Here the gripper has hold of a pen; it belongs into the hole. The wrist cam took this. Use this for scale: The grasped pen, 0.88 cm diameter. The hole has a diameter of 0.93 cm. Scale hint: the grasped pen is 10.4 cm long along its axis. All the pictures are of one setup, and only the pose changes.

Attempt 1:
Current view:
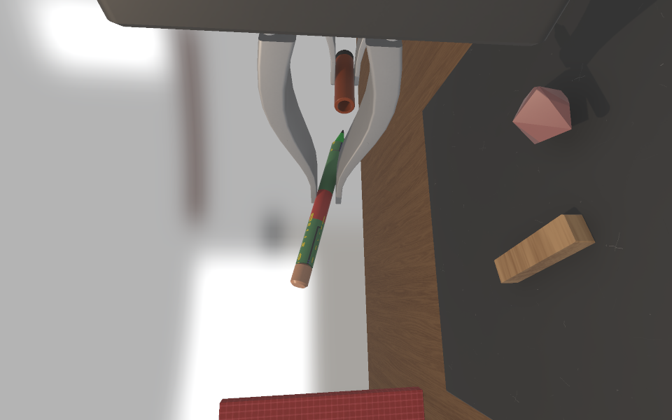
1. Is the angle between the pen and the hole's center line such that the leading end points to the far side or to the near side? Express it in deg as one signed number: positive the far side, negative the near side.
-0.1
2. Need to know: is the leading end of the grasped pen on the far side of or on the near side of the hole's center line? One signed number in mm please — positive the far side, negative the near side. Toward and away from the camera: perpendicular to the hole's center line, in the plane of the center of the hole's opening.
3.5
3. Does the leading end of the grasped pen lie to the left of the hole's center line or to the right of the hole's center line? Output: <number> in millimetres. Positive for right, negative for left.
-1.0

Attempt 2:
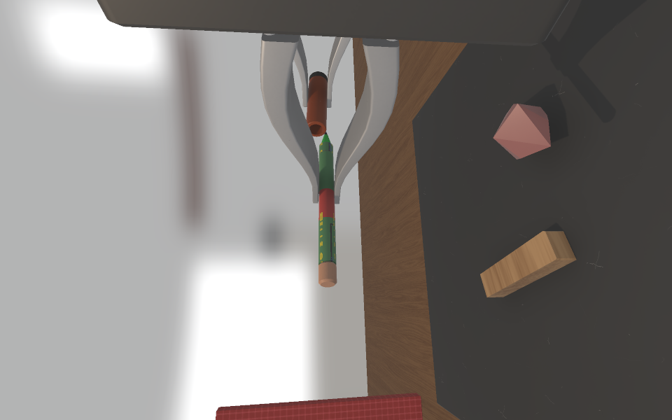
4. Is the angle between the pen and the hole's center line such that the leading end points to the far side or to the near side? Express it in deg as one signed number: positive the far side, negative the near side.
2.9
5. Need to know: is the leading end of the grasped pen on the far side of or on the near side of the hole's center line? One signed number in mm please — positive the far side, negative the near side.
-0.7
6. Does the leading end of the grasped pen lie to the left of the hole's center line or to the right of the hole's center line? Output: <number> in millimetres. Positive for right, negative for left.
6.5

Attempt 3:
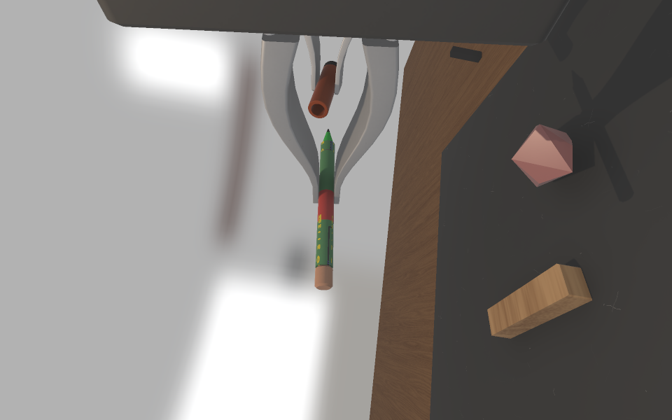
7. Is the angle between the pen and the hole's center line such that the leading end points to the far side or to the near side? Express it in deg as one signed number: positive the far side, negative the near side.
-3.7
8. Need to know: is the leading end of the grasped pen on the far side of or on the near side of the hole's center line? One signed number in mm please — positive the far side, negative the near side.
1.6
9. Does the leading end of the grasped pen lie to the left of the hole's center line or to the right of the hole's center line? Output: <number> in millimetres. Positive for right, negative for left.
10.2
